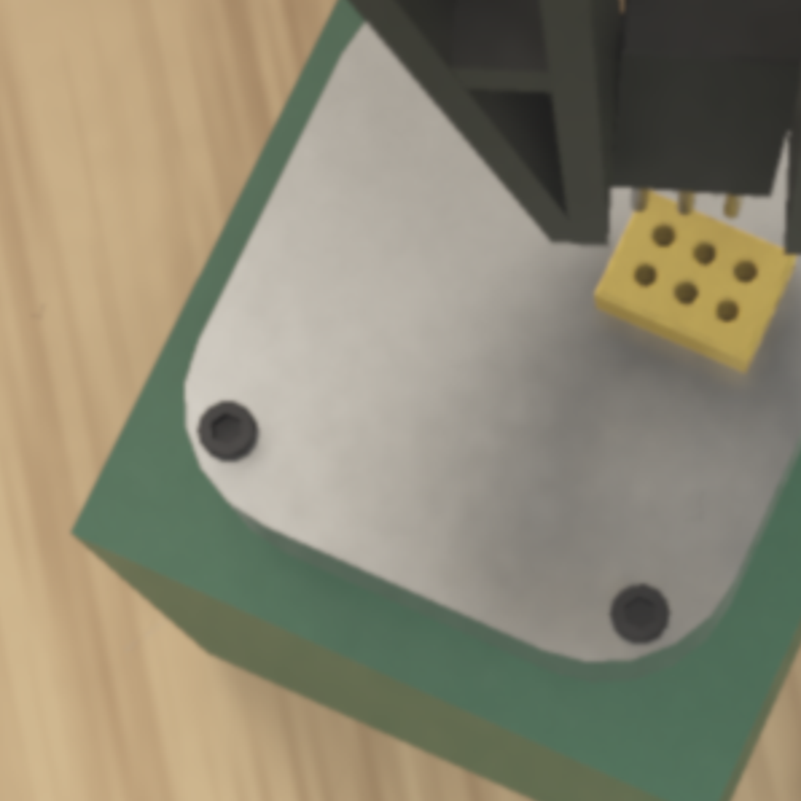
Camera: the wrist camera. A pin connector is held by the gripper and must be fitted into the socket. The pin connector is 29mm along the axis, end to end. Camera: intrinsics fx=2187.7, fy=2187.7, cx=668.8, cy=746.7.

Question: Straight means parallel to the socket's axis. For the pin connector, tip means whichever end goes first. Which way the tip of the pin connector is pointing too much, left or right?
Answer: It points too much to the left.

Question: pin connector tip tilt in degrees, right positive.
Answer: -3

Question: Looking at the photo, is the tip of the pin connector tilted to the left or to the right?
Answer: To the left.

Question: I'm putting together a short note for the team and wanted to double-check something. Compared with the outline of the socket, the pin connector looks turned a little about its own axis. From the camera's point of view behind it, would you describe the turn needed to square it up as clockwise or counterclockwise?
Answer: Clockwise

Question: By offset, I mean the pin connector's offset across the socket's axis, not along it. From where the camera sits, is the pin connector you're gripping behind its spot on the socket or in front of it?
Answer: Behind

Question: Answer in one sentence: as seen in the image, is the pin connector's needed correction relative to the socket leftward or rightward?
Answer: Its needed correction is rightward.

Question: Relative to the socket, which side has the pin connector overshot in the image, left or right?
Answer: Left
